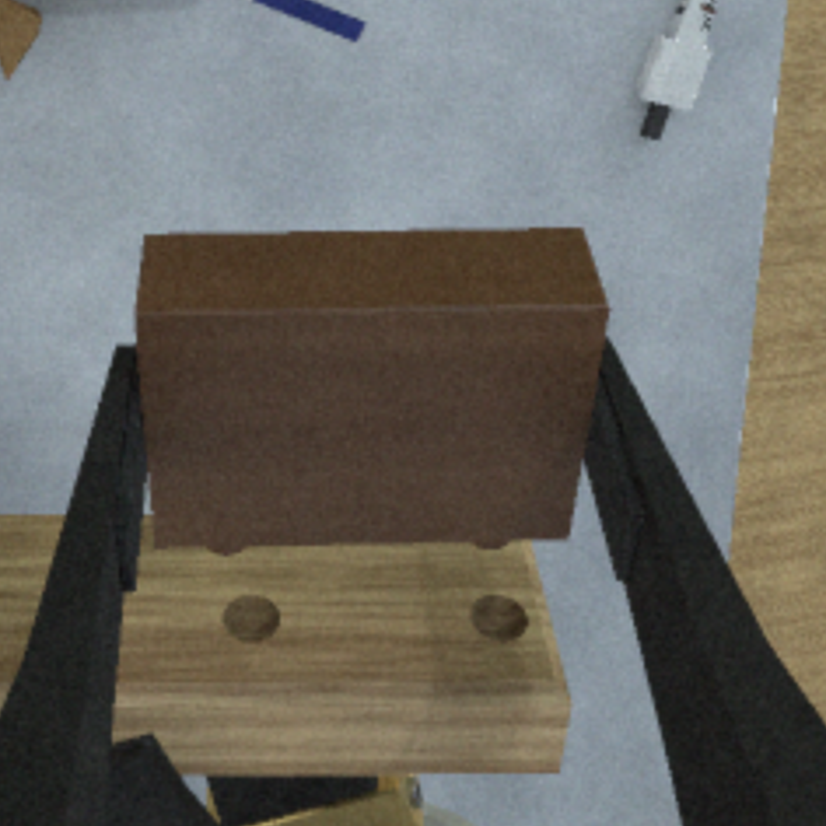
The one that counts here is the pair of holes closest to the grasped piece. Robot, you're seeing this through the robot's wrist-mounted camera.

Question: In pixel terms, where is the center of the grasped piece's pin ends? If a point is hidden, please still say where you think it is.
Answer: (357, 533)

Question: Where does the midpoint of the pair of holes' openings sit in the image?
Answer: (375, 617)

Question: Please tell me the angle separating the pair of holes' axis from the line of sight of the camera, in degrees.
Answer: 41°

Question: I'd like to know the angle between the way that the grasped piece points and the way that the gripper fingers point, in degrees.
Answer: 90°

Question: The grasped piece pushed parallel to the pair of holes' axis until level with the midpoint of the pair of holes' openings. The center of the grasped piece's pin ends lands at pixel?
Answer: (351, 621)

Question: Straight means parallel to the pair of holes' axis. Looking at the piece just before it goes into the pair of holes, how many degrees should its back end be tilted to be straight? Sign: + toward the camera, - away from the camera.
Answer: -6°

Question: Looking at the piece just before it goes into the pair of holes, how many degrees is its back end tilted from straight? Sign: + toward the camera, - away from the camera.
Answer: +6°

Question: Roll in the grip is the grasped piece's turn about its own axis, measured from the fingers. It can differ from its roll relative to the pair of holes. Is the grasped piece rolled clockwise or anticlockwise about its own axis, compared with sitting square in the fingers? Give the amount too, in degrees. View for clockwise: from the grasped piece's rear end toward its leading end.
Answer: 0°

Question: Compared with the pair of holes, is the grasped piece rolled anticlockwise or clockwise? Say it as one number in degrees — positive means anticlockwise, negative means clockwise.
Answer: 0

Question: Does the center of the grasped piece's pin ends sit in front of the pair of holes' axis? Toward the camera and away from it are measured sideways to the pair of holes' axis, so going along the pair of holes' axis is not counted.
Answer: yes

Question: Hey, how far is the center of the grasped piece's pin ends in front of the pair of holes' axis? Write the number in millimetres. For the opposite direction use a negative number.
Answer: 1
